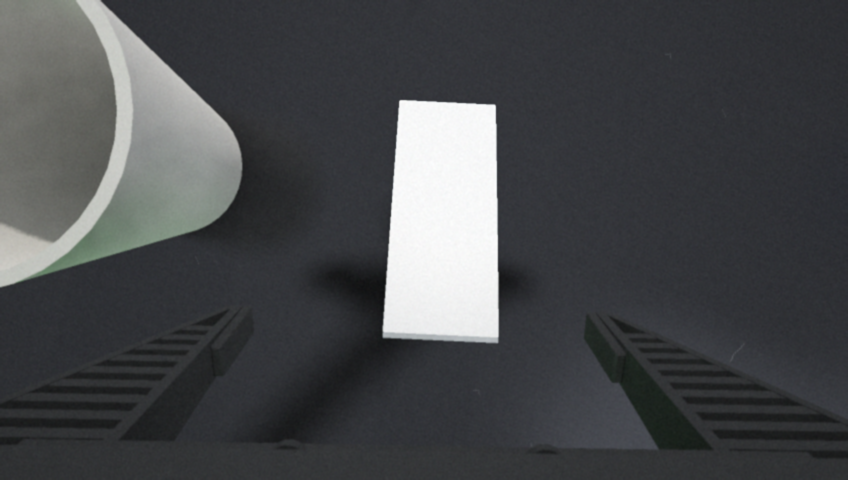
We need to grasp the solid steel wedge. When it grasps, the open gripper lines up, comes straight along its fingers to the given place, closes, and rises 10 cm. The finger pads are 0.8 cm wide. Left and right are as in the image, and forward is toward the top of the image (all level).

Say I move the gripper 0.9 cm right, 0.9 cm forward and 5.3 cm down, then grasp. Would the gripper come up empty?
Yes

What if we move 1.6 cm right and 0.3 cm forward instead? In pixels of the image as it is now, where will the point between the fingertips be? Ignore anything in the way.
(481, 308)

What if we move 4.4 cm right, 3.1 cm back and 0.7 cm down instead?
(576, 429)
